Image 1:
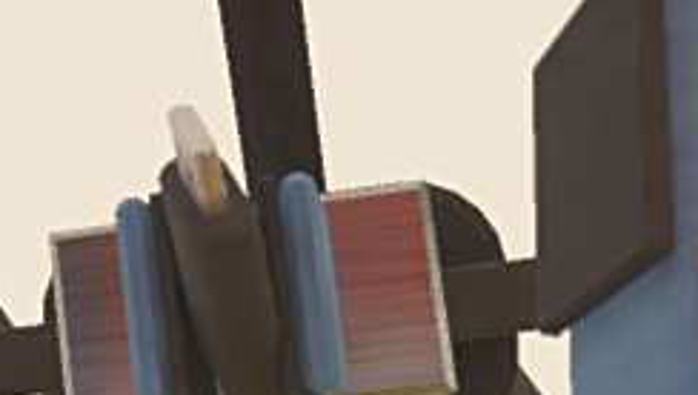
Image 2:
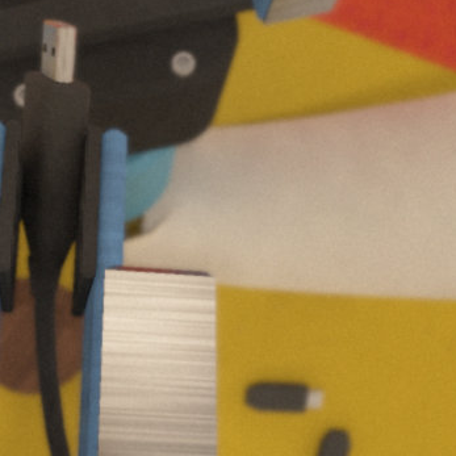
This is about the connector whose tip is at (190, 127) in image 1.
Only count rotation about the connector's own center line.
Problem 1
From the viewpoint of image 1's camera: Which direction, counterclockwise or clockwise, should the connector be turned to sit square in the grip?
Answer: Clockwise
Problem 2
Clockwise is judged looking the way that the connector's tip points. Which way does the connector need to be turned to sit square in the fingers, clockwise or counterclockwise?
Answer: Counterclockwise
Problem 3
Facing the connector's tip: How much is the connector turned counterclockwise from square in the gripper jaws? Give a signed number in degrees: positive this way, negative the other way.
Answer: 18
